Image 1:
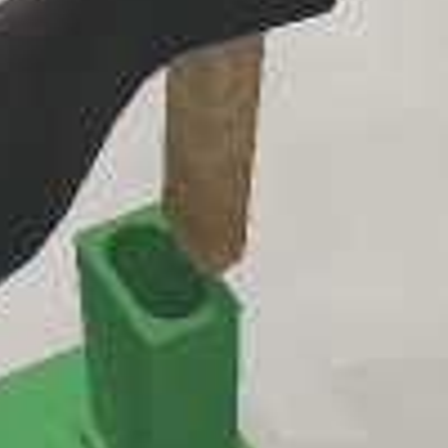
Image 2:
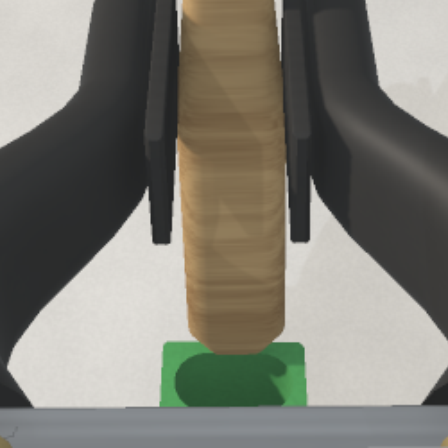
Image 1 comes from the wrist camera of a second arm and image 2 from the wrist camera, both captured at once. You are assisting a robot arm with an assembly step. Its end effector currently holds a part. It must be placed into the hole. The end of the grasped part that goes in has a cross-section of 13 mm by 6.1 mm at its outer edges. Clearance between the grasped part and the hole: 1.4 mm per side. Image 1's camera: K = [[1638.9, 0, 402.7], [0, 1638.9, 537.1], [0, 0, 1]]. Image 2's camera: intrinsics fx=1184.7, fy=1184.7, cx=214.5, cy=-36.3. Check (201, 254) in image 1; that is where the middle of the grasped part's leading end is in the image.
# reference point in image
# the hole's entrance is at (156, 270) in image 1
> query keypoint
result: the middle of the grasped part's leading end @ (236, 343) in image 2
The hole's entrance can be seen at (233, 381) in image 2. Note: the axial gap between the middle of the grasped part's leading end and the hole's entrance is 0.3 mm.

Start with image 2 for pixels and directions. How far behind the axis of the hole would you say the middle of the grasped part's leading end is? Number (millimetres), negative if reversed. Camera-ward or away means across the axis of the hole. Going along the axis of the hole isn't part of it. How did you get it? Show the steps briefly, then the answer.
Image 2: leading end at (236, 343), hole at (233, 381)
Image 1: leading end at (201, 254), hole at (156, 270)
Let g be the gap along the axis, d the offset away from image 2's camera, and s the offset to the right in image 2
s ≈ 0.4 mm
In image 2 it looks 4.9 mm out along the axis: 0.55 g + 0.84 d = 4.9
In image 1 it looks 5.3 mm across the axis (right is positive): 0.9 d + 0.44 s = 5.3
Solving: g = 0.2 mm, d = 5.7 mm
Answer: 5.7
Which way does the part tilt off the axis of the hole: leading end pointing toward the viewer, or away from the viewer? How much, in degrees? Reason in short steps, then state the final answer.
Leading end at (236, 343)
50 mm back along its center line: (229, 51)
If it were straight, that would be at (241, 71)
The difference has a component of 20.7 px away from the viewer
At about 5.99 px/mm, that's 20.7 / 5.99 = 3.5 mm
Its back end leans asin(3.5 / 50) = 4° that way, so its leading end points toward the viewer
Answer: toward, 4°
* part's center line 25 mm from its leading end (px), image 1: (212, 85)
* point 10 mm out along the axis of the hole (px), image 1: (154, 211)
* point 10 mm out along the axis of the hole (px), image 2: (234, 336)
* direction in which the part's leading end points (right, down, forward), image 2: [0.03, 0.84, 0.55]
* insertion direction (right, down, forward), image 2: [0.00, 0.80, 0.61]
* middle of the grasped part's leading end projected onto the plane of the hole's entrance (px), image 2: (236, 345)
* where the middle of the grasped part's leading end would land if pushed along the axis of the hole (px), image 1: (201, 256)
